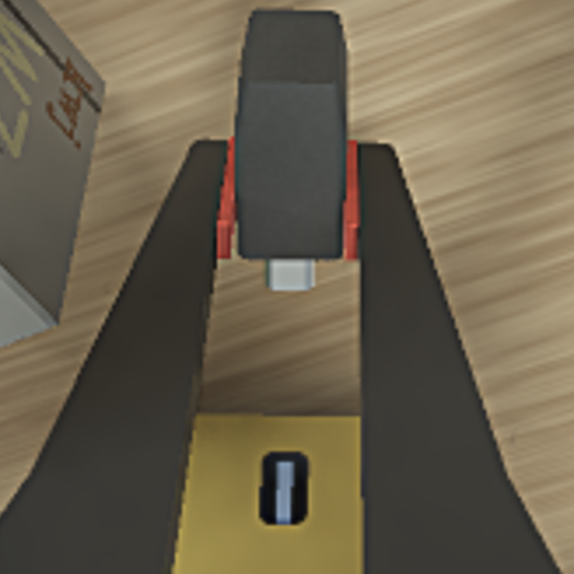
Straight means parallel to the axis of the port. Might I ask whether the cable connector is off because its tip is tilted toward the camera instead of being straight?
Yes
